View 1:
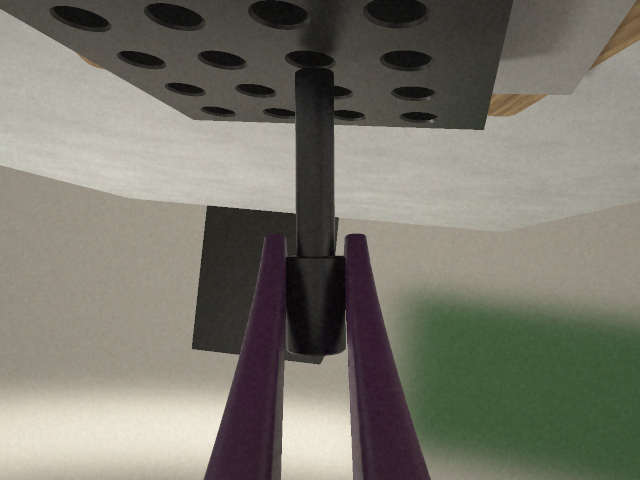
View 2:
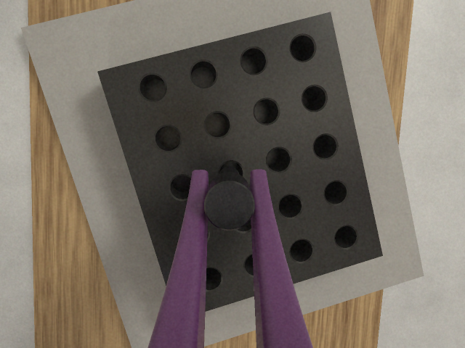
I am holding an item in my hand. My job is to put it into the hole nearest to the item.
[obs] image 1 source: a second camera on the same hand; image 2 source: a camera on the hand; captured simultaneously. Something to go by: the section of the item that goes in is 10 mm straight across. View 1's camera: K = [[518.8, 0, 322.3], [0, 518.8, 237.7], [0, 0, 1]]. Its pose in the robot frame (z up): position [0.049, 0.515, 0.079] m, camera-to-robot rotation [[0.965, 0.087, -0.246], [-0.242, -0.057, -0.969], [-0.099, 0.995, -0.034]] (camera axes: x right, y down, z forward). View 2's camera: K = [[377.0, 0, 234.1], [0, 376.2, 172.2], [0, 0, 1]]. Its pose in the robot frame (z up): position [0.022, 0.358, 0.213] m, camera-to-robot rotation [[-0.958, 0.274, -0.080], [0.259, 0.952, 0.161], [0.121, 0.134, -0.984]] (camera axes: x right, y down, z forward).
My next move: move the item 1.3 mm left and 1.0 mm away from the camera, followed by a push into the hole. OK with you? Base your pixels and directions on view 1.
Not yet. Swing the item's tail end 6.1° left, pivoting on its tip. Then make that move, and push it straight in.
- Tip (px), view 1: (314, 73)
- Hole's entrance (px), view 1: (310, 61)
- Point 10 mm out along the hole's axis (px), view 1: (306, 98)
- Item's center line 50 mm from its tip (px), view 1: (315, 267)
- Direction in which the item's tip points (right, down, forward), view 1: [-0.01, -1.00, 0.01]
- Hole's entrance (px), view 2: (231, 173)
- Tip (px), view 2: (229, 176)
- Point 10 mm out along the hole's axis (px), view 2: (233, 176)
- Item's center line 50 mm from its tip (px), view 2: (229, 194)
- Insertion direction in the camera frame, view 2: [-0.12, -0.13, 0.98]
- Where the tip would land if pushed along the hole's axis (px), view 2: (228, 175)
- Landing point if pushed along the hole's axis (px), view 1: (315, 60)
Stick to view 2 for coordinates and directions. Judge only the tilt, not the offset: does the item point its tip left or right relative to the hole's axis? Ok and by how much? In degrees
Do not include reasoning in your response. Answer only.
Right, 6.1°
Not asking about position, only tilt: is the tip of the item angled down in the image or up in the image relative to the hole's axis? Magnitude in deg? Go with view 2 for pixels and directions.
Down, 1.2°
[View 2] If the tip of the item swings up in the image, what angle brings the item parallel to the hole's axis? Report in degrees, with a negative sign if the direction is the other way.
1.2
